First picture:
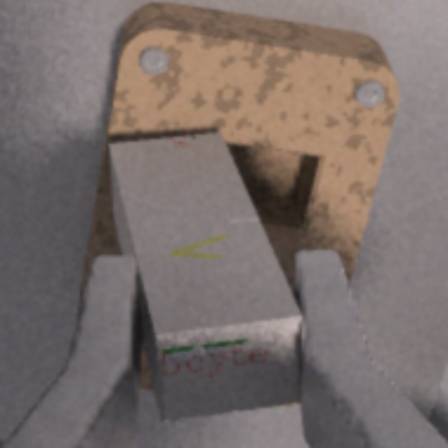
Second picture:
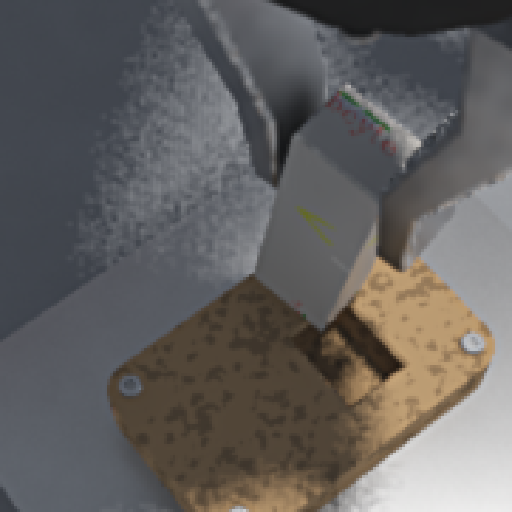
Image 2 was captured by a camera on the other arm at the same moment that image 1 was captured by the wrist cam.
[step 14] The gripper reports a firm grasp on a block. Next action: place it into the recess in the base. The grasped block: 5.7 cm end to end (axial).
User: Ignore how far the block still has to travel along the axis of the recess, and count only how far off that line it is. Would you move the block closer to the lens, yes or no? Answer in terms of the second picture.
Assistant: Yes
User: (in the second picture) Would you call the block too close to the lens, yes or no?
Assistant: No
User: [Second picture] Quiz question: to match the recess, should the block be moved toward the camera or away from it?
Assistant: Toward it
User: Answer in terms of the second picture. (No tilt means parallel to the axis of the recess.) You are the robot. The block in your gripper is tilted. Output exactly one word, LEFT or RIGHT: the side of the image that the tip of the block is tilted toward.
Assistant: LEFT
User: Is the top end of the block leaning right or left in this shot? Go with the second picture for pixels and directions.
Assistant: Right.
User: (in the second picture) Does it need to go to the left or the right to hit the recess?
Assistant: right
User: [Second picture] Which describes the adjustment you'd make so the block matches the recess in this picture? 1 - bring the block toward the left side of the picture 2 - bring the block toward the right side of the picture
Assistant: 2
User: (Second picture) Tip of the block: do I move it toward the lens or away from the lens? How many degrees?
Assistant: Toward the lens, 4°
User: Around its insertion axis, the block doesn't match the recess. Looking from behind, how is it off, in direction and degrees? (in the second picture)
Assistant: Counter-clockwise by 12°
